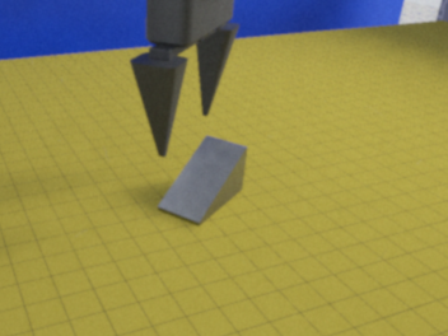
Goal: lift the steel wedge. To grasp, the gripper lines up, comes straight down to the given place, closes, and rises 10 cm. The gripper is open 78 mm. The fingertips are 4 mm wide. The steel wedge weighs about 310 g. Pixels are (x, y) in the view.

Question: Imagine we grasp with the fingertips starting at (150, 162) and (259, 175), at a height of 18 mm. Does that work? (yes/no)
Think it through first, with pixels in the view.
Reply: Way in: clear.
The fingers overlap it by 14 mm from their tips.
Width at the pads: 36 mm
Once gripped, the pads press on it about 20° from head-on.
Weight: about 310 g
Center of mass: (208, 180), 7 mm horizontally from the middle of where it's gripped
The pads can hold that.
Answer: yes
